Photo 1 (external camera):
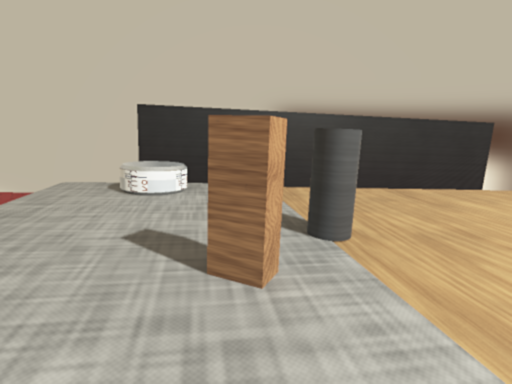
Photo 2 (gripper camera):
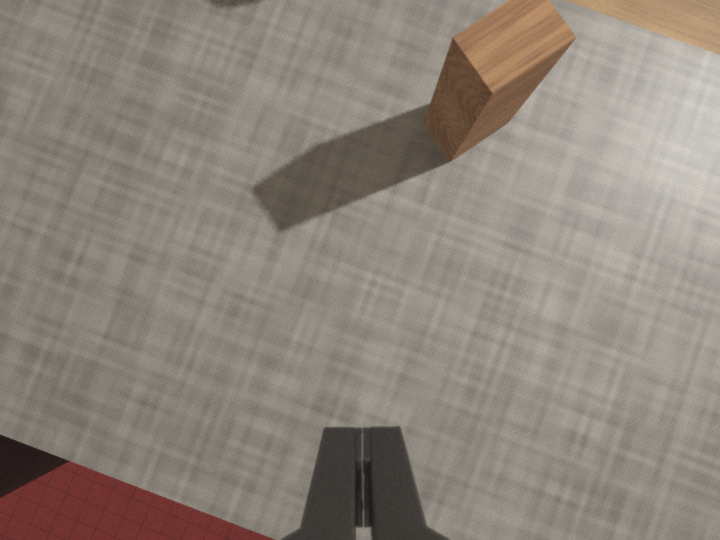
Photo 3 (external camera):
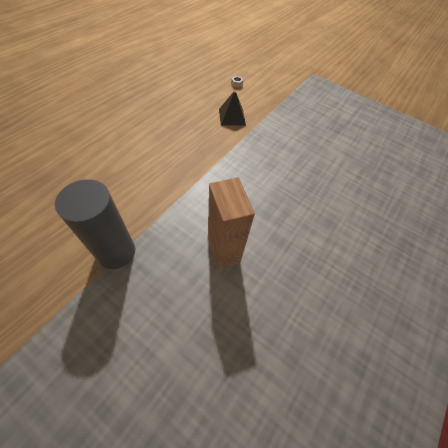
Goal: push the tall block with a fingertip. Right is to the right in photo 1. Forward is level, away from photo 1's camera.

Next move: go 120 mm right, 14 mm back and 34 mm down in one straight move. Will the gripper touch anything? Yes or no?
No
